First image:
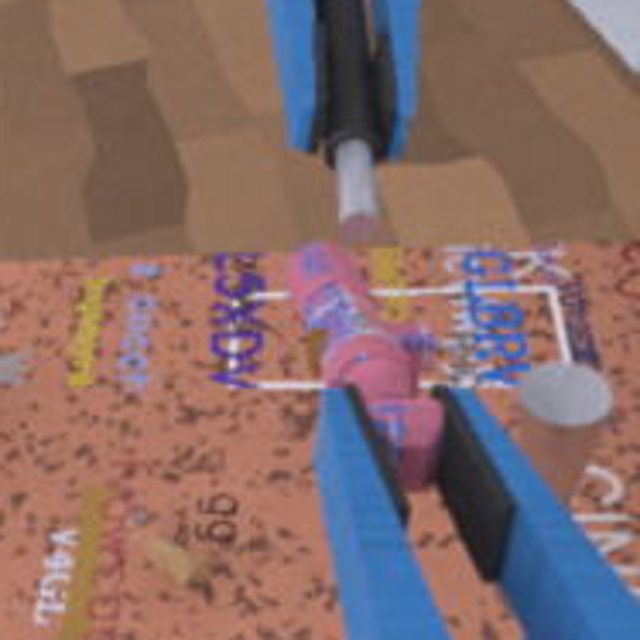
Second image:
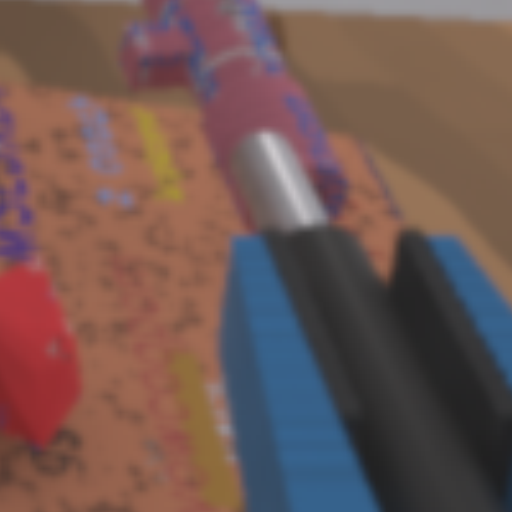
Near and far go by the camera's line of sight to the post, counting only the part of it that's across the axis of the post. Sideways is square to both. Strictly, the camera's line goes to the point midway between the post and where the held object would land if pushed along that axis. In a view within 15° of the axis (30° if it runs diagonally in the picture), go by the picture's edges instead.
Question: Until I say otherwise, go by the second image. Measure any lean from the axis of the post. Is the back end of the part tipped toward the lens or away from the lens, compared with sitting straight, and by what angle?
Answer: Toward the lens, 17°

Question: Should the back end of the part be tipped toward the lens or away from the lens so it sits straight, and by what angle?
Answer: Away from the lens, 17°

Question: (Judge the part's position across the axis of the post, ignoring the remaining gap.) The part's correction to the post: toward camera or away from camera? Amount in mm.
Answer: Toward camera, 10.7 mm.

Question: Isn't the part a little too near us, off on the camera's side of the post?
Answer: No

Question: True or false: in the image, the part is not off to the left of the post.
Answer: True

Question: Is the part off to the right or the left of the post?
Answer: It's off to the right.

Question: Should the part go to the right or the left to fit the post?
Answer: It should go to the left.
